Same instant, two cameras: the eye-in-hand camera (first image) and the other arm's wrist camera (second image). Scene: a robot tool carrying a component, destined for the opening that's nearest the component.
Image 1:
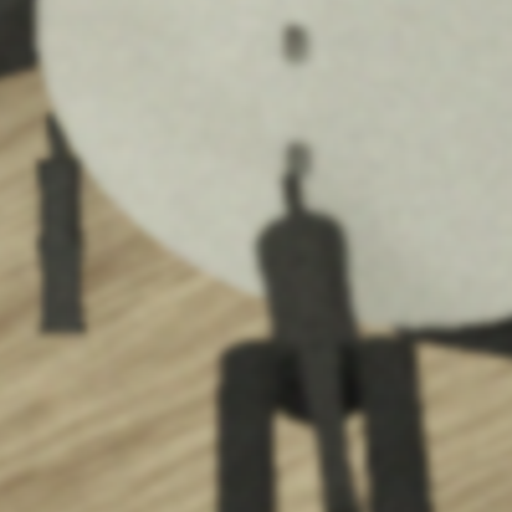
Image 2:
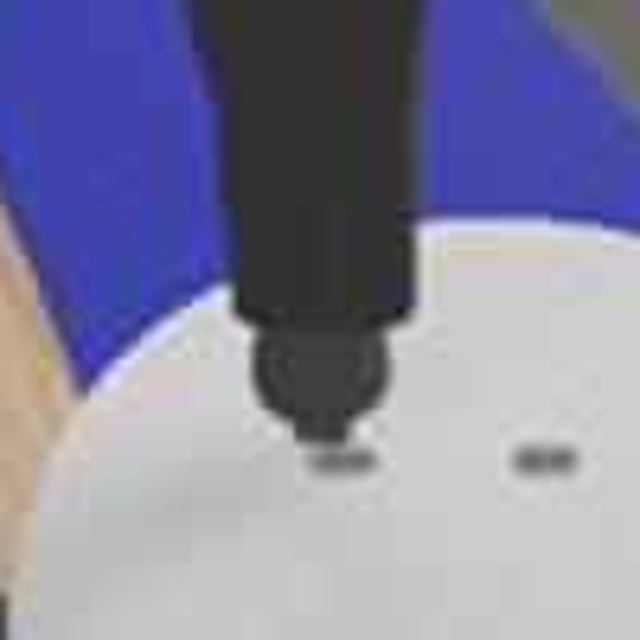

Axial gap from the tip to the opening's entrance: 0.2 cm
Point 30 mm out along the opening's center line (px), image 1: (227, 450)
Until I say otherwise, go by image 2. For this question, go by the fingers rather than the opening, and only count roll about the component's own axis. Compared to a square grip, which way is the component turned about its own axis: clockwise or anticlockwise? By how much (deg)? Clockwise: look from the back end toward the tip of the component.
Can't tell exactly from this view: probably between 2.0° clockwise and 26.0° anticlockwise. A closer look or another angle would help.
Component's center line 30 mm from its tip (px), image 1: (336, 474)
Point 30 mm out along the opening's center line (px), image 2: (323, 53)
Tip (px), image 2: (321, 431)
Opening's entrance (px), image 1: (298, 159)
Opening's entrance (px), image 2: (341, 460)
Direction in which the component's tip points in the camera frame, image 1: [-0.12, -0.46, 0.88]
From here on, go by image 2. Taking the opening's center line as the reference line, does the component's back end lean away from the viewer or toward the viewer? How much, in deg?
Toward, 15.4°
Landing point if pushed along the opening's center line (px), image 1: (296, 169)
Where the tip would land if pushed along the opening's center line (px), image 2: (322, 458)
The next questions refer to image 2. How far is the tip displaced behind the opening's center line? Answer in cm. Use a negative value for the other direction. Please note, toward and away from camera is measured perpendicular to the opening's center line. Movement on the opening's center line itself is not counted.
0.0
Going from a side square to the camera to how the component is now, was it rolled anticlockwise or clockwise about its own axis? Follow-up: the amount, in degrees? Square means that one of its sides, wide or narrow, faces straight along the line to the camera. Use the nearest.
Unclear from this view: somewhere between 5.0° clockwise and 27.0° anticlockwise. I'd look again from closer, or from another side.
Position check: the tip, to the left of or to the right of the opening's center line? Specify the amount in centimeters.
Left, 0.1 cm
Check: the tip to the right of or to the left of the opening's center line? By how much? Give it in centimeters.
Left, 0.1 cm
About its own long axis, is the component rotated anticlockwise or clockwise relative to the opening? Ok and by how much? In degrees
Can't tell exactly from this view: somewhere between 4.0° clockwise and 24.0° anticlockwise. I'd look again from closer, or from another side.
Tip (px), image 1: (291, 187)
